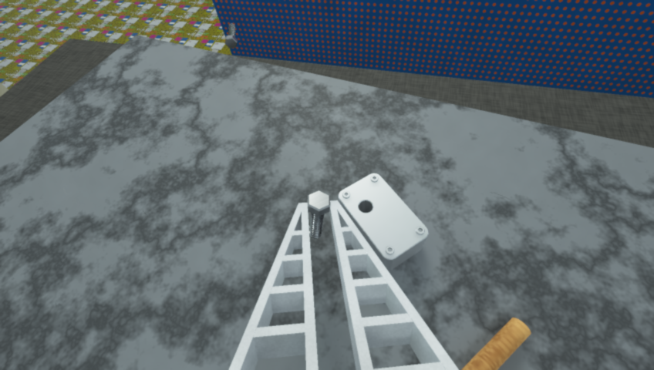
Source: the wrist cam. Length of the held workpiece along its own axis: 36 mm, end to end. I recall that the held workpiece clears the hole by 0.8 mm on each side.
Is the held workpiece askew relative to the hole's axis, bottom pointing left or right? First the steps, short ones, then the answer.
Bottom at x=315, y=233
30 mm back along its center line: x=318, y=205
If it were straight, that would be at x=309, y=211
The difference has a component of 8.5 px right
At about 1.78 px/mm, that's 8.5 / 1.78 = 4.8 mm
Its upper end leans asin(4.8 / 30) = 9° that way, so its bottom points left
So: left

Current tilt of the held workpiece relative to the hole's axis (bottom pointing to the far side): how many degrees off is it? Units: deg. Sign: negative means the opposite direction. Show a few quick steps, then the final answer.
Bottom at x=315, y=233
30 mm back along its center line: x=318, y=205
If it were straight, that would be at x=309, y=211
The difference has a component of 5.2 px to the far side
At about 1.56 px/mm, that's 5.2 / 1.56 = 3.3 mm
Its upper end leans asin(3.3 / 30) = 6° that way, so its bottom points to the near side
So: -6

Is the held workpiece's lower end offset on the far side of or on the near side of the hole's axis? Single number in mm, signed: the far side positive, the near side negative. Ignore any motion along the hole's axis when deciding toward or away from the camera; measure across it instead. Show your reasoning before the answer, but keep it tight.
Bottom at x=315, y=233, hole at x=365, y=206
Gap along the axis ≈ 2.1 mm
Pushed straight in, it lands at x=315, y=235
Its miss has a component of 25.4 px to the near side
Scale that way ≈ 1.37 px/mm
Offset = 25.4 / 1.37 = 18.5 mm
So: -18.5

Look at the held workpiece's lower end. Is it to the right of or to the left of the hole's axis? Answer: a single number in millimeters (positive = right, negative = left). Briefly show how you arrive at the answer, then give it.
Bottom at x=315, y=233, hole at x=365, y=206
Gap along the axis ≈ 2.1 mm
Pushed straight in, it lands at x=315, y=235
Its miss has a component of 51.9 px left
Scale that way ≈ 1.52 px/mm
Offset = 51.9 / 1.52 = 34.1 mm
So: -34.1

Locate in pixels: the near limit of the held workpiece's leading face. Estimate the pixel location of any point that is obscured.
x=315, y=239

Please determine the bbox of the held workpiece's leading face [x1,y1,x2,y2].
[309, 228, 321, 239]

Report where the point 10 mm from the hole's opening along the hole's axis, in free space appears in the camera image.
x=366, y=198

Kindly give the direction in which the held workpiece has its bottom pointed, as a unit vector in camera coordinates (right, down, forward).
[-0.08, 0.65, 0.76]
